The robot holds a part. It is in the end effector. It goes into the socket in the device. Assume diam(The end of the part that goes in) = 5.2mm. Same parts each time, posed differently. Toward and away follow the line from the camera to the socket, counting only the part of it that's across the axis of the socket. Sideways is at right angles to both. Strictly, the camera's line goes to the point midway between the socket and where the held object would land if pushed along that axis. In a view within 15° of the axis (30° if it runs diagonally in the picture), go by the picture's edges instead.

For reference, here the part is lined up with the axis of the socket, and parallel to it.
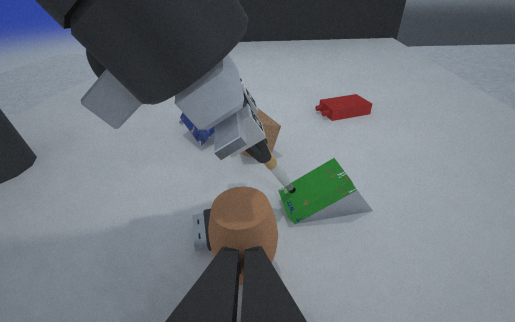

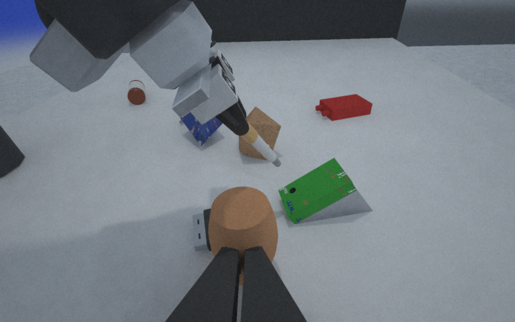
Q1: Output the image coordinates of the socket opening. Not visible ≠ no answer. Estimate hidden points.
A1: (292,190)
